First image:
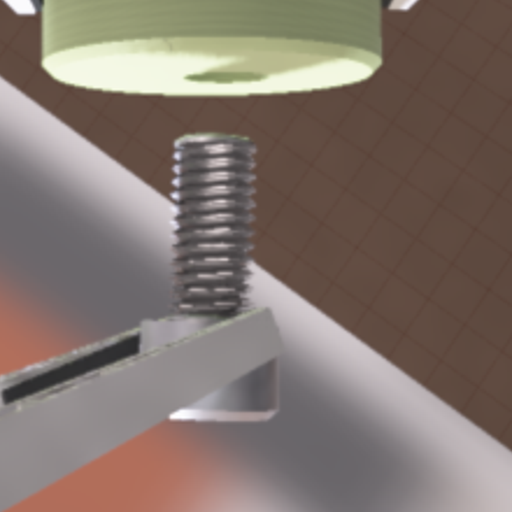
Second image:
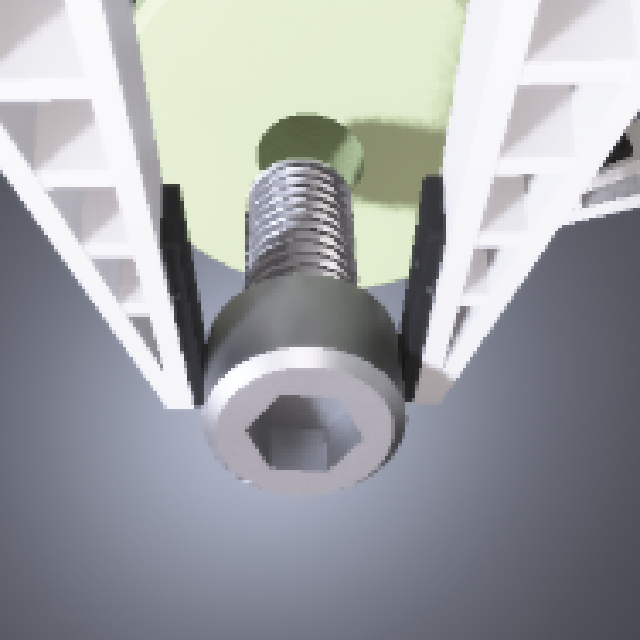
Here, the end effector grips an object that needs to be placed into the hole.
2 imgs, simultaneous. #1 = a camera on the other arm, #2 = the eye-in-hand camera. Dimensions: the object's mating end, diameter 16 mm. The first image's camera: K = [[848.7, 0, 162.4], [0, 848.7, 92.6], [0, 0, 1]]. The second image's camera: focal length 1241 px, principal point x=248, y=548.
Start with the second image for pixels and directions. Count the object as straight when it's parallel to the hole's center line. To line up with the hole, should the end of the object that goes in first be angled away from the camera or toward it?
toward

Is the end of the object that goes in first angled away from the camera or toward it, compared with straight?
away

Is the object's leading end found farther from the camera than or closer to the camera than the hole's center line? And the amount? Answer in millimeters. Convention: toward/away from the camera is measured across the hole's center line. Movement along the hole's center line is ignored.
2.2 mm closer
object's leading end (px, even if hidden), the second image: x=299, y=202
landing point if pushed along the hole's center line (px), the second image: x=309, y=148
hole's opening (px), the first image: x=226, y=77
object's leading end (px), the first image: x=215, y=142
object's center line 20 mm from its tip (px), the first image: x=212, y=248

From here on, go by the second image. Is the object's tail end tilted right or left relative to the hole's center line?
right
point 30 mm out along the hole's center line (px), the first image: x=227, y=234
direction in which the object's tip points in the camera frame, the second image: [0.01, -0.76, 0.65]
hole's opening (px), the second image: x=310, y=160
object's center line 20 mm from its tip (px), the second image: x=300, y=287
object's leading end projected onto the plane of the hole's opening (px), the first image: x=215, y=77

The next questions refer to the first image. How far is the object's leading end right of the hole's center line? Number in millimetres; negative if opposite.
-2.1

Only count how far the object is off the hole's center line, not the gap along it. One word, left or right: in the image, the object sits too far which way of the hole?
left

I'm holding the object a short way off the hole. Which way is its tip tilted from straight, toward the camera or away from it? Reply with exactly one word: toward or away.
away
